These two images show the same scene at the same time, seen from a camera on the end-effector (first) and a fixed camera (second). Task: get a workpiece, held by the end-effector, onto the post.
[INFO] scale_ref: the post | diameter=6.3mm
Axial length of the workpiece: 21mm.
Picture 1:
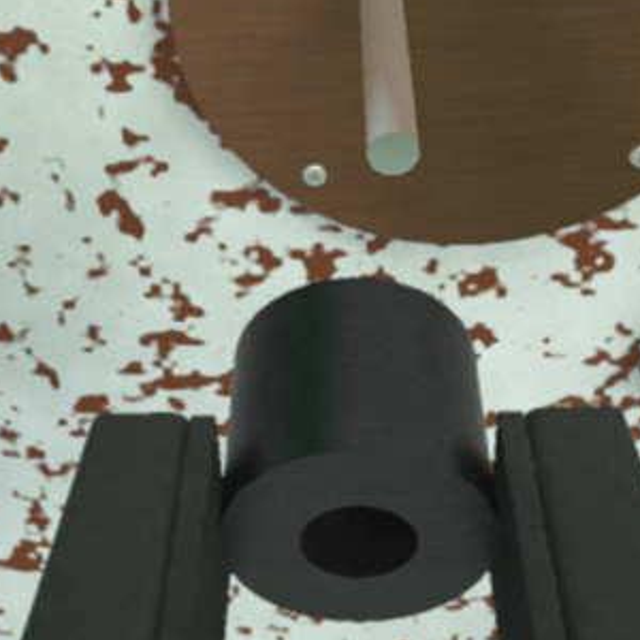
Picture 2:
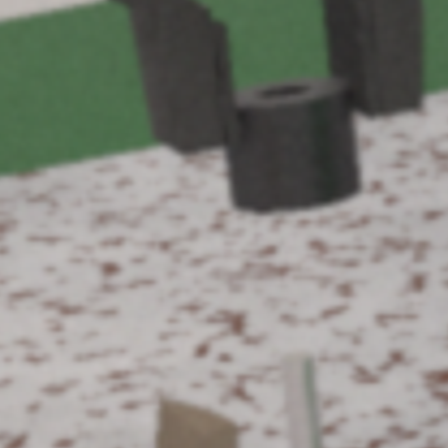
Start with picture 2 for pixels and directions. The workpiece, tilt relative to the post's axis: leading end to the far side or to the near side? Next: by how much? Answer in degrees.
near side, 2°
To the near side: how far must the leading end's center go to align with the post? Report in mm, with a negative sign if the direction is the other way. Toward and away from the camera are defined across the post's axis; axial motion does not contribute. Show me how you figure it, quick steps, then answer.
Picture 2: leading end at (296, 198), post at (296, 356)
Picture 1: leading end at (354, 364), post at (393, 153)
Let g be the gap along the axis, d the offset away from picture 2's camera, and s the offset to the right in picture 2
s ≈ 3.2 mm
In picture 2 it looks 30.4 mm out along the axis: 0.96 g + 0.29 d = 30.4
In picture 1 it looks 21.2 mm out along the axis: 0.57 g + 0.77 d - 0.3 s = 21.2
Solving: g = 29.6 mm, d = 6.9 mm
Final answer: +6.9
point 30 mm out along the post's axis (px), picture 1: (406, 324)
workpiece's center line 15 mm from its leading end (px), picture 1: (357, 484)
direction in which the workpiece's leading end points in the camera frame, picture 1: [0.02, -0.59, 0.81]
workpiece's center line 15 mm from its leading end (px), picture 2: (287, 123)
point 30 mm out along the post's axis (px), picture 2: (280, 208)
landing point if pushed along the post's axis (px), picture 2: (312, 344)
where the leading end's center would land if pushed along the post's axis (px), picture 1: (350, 192)
